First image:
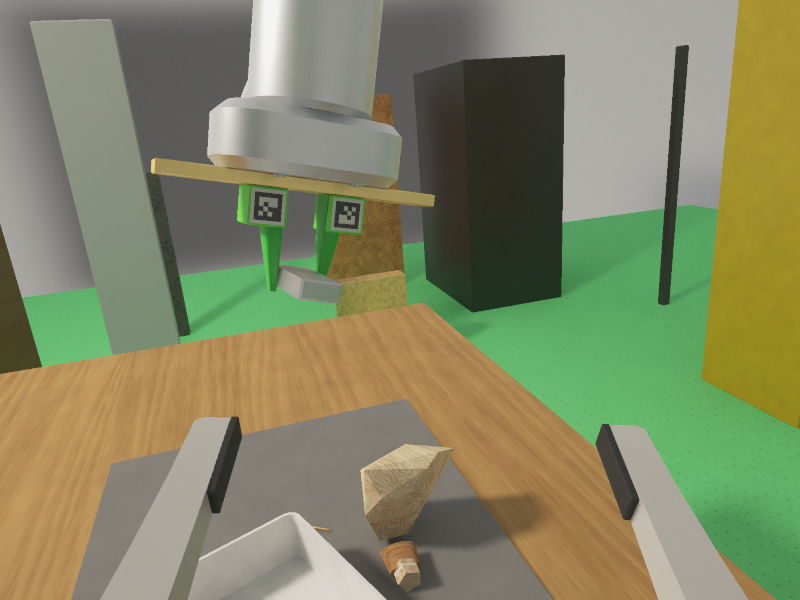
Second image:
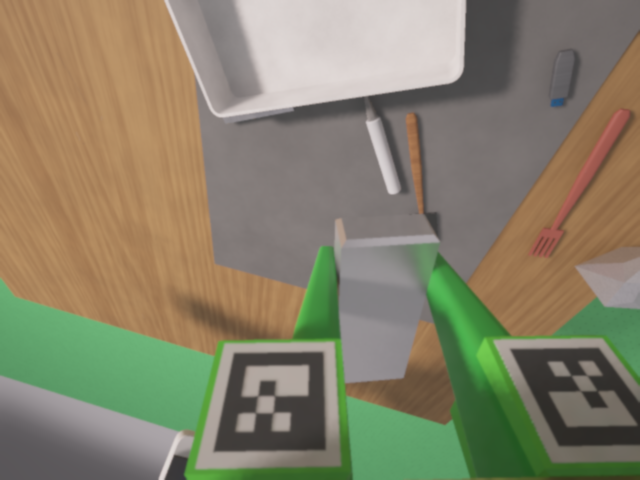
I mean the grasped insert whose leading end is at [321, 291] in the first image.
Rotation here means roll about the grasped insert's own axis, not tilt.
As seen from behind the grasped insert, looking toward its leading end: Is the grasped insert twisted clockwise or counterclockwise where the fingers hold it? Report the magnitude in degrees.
Counterclockwise, 4°
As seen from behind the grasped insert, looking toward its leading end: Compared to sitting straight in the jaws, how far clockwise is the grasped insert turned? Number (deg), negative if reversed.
-4
